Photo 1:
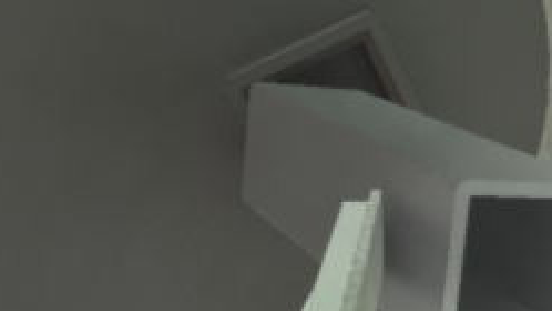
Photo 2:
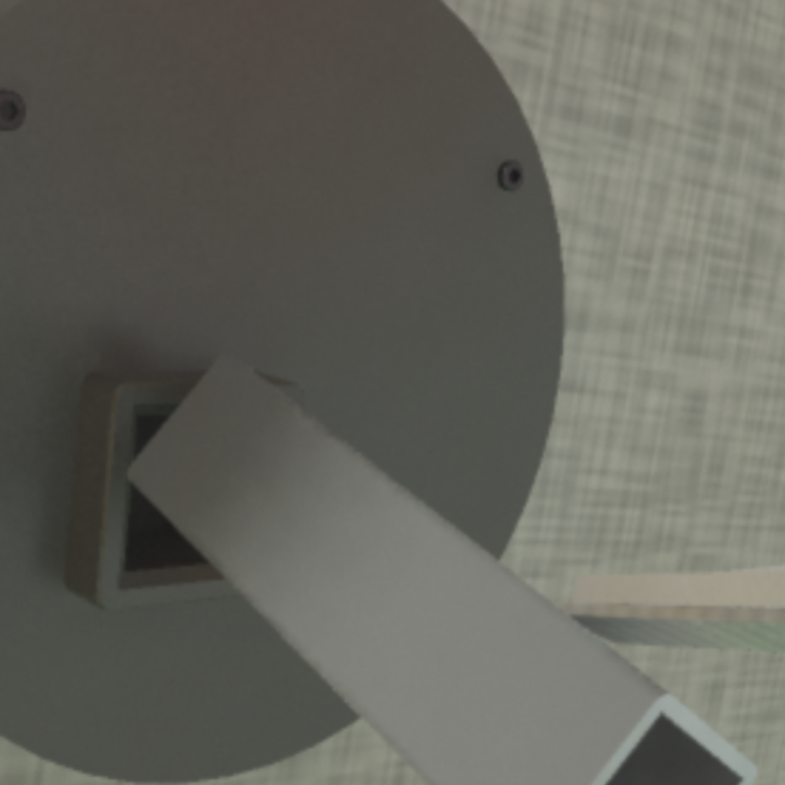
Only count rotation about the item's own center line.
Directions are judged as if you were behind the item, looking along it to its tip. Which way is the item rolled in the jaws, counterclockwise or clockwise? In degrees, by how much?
Clockwise, 8 degrees
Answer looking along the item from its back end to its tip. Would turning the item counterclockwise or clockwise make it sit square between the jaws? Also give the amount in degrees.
Counterclockwise, 8 degrees
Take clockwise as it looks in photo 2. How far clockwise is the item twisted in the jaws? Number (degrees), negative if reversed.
+8
